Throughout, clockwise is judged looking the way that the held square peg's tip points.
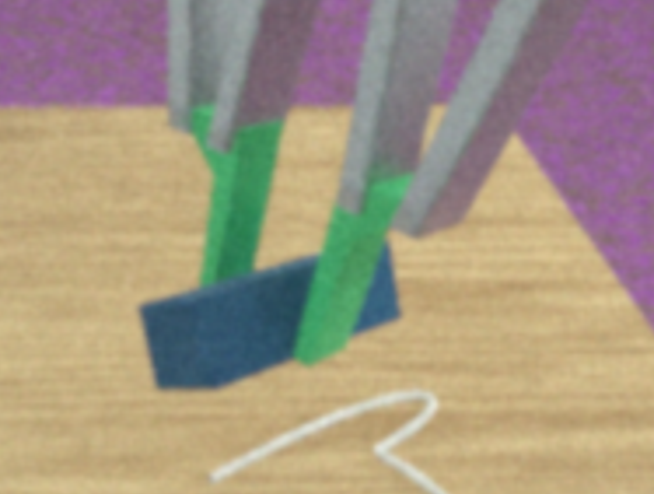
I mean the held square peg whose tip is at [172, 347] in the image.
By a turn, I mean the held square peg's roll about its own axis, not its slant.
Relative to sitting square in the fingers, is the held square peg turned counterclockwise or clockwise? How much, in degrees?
30° clockwise
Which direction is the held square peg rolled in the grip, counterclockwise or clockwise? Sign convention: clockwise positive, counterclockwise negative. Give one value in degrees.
30
